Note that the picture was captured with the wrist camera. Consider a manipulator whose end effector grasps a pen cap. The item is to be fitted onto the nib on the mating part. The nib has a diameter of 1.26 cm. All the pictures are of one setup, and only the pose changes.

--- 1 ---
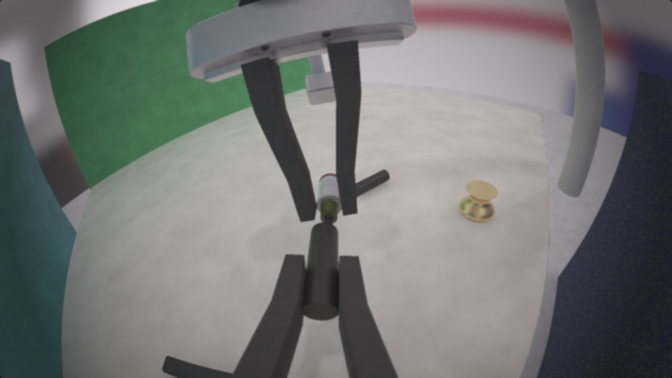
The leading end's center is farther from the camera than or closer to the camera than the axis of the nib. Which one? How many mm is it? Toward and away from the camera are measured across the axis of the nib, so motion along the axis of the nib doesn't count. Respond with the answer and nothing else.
0 mm

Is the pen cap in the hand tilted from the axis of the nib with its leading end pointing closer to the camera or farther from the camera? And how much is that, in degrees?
0.0 deg

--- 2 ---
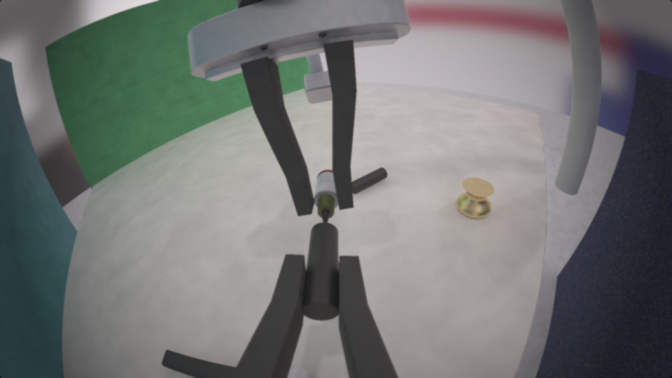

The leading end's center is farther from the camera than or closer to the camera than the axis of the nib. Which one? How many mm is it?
0 mm

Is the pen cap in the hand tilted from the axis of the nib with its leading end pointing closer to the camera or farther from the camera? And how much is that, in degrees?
0.0 deg

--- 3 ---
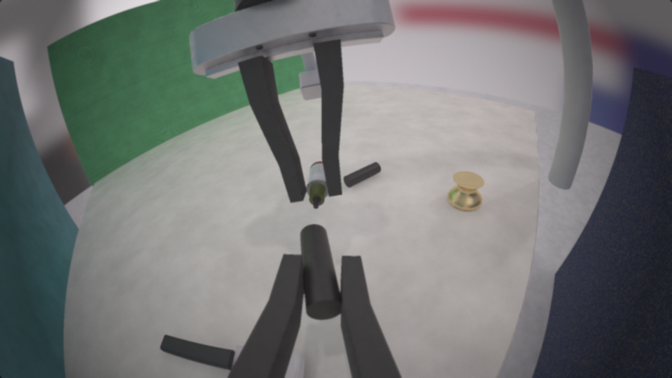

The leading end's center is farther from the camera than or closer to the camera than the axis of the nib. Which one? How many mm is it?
Farther, 3 mm

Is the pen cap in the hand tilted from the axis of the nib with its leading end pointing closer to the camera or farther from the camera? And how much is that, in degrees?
Farther, 4.5 deg

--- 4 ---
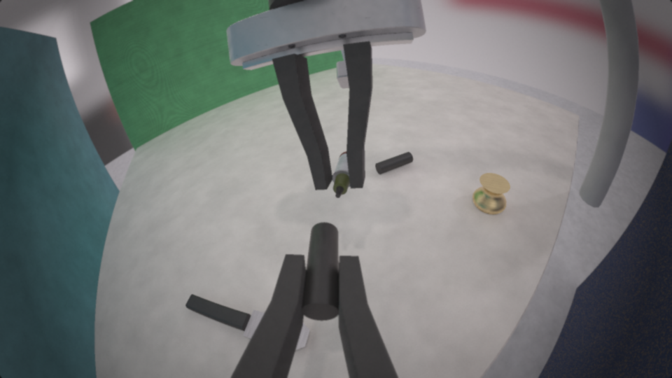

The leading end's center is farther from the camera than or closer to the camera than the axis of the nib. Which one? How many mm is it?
Closer, 5 mm

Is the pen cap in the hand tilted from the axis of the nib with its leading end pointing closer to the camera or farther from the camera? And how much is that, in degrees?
Farther, 8.8 deg

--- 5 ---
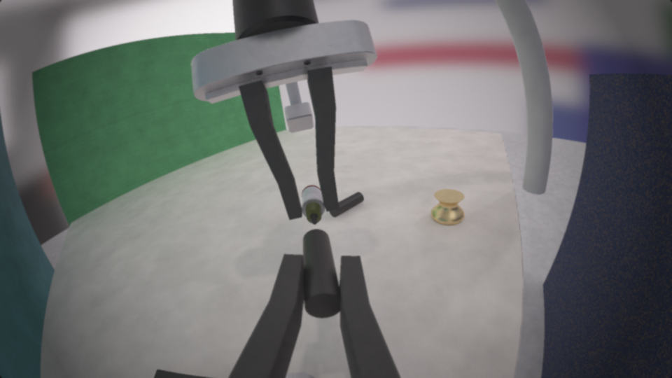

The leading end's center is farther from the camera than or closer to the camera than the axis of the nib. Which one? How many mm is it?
0 mm

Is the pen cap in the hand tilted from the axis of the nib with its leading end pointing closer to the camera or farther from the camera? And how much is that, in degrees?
Closer, 0.1 deg

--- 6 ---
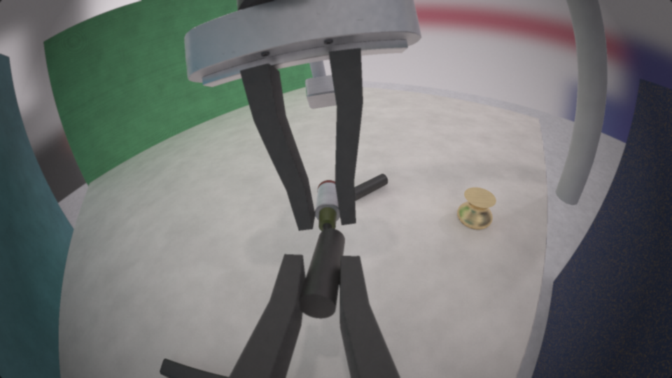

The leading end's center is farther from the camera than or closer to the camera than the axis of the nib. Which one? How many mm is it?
0 mm

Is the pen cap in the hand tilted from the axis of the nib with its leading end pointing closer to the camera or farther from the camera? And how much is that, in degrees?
Farther, 10.2 deg
